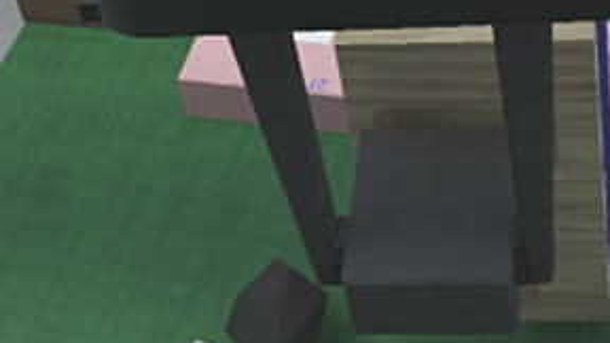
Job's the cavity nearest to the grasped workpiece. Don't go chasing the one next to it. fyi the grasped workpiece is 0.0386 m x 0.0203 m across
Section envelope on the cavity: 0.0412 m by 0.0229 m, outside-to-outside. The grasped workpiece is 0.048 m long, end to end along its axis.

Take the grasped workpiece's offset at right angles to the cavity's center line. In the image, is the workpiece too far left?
Yes
